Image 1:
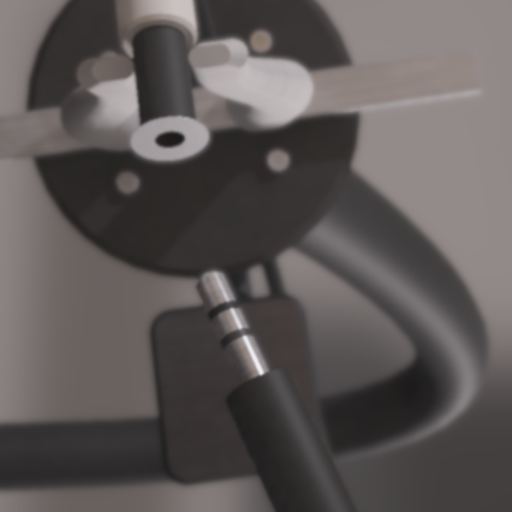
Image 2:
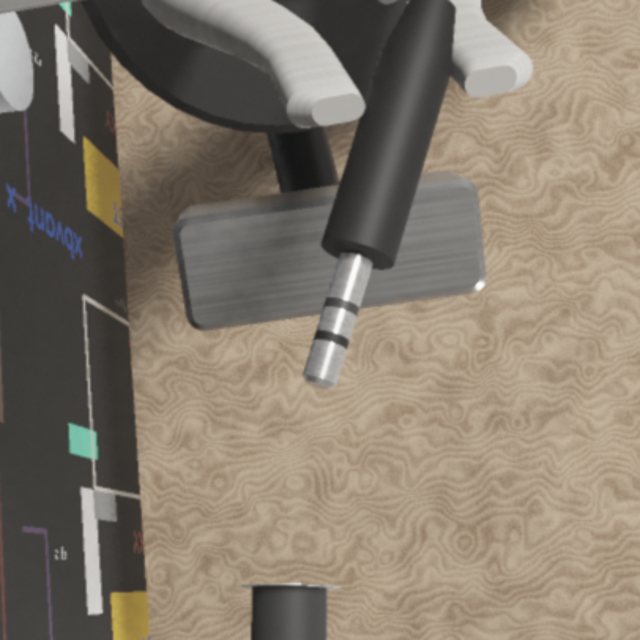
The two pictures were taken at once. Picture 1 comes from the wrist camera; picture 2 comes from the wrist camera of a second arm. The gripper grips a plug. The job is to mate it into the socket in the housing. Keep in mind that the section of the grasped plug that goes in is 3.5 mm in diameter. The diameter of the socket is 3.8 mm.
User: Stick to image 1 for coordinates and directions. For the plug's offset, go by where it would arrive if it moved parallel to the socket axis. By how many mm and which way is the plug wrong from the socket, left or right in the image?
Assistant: 2.4 mm right
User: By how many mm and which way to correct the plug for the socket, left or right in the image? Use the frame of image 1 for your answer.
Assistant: 2.4 mm left
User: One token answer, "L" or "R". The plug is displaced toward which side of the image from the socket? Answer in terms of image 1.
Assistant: R
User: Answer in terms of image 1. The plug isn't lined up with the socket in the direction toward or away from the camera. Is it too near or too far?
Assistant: Too near
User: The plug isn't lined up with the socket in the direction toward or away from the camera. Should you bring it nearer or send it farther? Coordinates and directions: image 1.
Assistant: Farther
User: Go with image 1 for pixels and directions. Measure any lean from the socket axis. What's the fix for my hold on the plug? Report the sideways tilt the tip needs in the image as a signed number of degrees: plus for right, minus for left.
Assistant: 16.2°
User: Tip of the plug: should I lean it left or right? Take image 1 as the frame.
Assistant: Right.
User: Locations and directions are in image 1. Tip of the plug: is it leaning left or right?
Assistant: Left.
